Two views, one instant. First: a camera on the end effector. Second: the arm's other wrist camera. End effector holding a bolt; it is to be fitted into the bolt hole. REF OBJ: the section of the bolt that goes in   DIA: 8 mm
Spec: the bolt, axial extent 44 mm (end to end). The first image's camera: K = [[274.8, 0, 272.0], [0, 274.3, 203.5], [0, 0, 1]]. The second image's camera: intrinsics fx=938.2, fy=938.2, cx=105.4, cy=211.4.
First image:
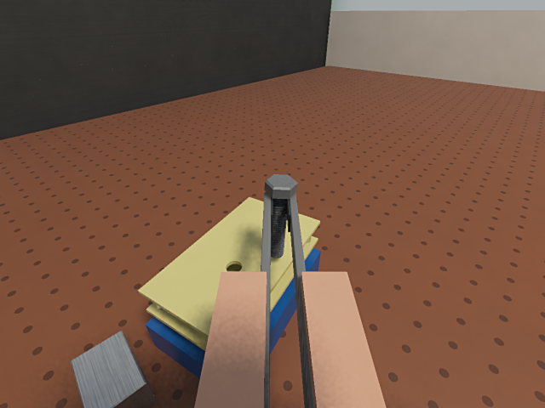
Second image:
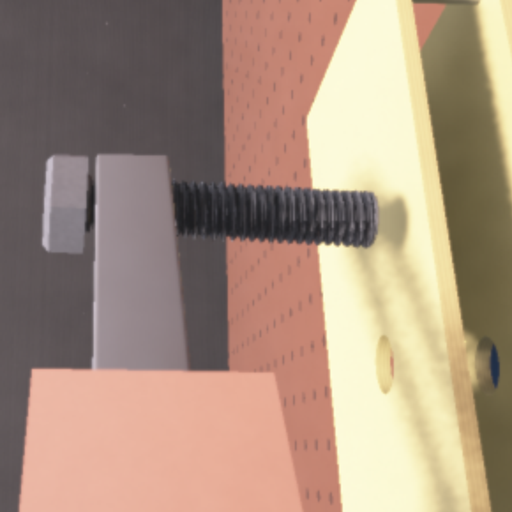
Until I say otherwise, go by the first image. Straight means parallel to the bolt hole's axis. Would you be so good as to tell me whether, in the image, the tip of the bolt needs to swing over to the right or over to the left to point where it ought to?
It needs to swing 3° over to the right.
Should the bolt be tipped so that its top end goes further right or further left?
left
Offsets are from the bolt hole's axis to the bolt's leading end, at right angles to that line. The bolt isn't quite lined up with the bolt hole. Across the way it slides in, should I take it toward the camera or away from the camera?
toward
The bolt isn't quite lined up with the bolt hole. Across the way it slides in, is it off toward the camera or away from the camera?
away
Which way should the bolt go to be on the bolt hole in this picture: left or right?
left
